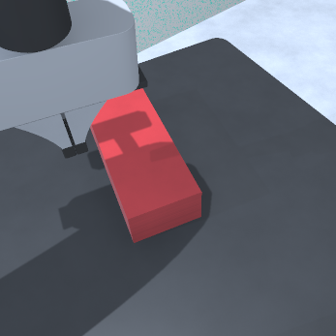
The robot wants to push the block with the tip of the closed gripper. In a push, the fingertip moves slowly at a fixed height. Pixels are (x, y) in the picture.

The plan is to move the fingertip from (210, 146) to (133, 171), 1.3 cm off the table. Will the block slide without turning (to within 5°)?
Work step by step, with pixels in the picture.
In the picture, it goes mostly left.
The center of mass is at (136, 152). Projected to the push's height, it's at (137, 157).
The push's line passes below the center of mass.
Pushing left, below the center of mass, turns it clockwise.
Answer: No.
